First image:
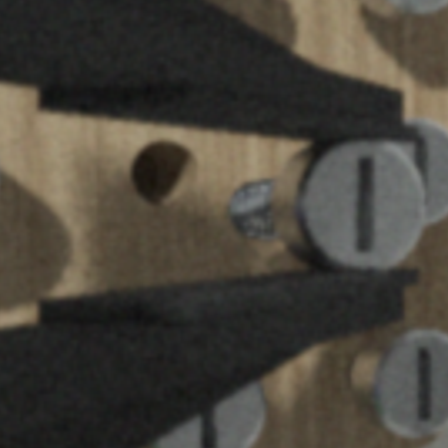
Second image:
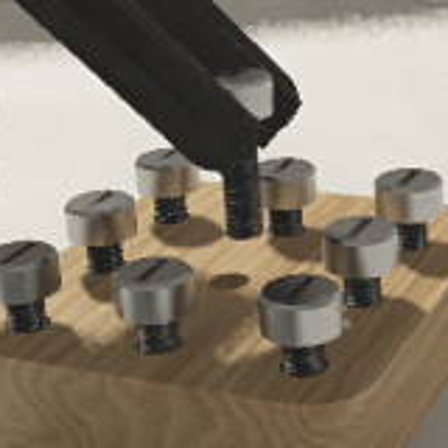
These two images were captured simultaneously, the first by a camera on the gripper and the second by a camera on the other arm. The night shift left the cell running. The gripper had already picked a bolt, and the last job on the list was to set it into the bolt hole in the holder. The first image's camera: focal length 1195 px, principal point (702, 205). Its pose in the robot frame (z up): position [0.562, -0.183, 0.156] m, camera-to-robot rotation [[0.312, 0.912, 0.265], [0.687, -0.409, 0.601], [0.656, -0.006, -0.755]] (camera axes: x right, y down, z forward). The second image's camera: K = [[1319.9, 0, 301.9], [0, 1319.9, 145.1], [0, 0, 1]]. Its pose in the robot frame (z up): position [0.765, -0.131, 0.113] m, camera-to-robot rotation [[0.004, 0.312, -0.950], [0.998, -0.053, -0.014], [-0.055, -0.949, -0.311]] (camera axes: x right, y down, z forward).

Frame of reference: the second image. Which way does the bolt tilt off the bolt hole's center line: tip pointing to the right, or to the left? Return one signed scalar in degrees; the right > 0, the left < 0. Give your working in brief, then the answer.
Tip at (245, 234)
20 mm back along its center line: (235, 106)
If it were straight, that would be at (235, 107)
The difference has a component of 0.8 px to the left
At about 6.84 px/mm, that's 0.8 / 6.84 = 0.1 mm
Its rear end leans asin(0.1 / 20) = 0° that way
Final answer: 0
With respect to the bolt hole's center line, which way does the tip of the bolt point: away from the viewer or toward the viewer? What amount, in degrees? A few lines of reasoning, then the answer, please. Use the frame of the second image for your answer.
If it were straight, the bolt would be seen about 68° from end-on
It's seen about 69° from end-on
Its rear end leans 69 - 68 = 1° away from the viewer, so its tip points toward the viewer
Final answer: Toward, 1°
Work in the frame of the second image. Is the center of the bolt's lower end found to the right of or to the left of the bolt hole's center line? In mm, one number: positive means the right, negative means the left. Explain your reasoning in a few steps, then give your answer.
Tip at (245, 234), bolt hole at (228, 281)
Gap along the axis ≈ 10.1 mm
Pushed straight in, it lands at (249, 295)
Its miss has a component of 19.8 px to the right
Scale that way ≈ 6.45 px/mm
Offset = 19.8 / 6.45 = 3.1 mm
Final answer: 3.1
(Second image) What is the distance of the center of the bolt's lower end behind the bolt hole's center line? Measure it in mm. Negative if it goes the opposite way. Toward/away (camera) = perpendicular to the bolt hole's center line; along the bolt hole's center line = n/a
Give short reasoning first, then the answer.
The second image: tip at (245, 234), bolt hole at (228, 281)
The first image: tip at (257, 210), bolt hole at (165, 173)
Let g be the gap along the axis, d the offset away from the second image's camera, and s the offset to the right in the second image
s ≈ 3.1 mm
In the second image it looks 6.8 mm out along the axis: 0.92 g + 0.4 d = 6.8
In the first image it looks 4.3 mm across the axis (down is positive): -0.92 d - 0.38 s = 4.3
Solving: g = 10.0 mm, d = -6.0 mm
Final answer: -6.0
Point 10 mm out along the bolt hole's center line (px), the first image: (198, 170)
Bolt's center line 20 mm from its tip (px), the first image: (341, 205)
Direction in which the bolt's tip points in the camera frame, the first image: [-0.64, 0.02, 0.76]
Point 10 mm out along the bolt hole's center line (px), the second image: (224, 222)
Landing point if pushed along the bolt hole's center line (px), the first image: (220, 210)
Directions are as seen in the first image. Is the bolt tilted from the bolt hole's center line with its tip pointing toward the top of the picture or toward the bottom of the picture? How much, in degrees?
Down, 1°
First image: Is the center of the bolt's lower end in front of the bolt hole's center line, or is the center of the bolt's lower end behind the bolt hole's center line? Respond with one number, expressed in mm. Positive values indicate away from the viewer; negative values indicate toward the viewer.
5.3
